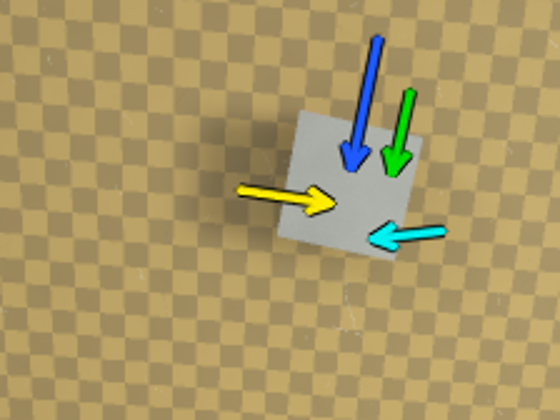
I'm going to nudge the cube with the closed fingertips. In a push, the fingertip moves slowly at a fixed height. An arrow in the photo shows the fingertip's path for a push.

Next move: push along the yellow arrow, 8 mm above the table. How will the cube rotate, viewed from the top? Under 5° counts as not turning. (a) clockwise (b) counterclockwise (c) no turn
b
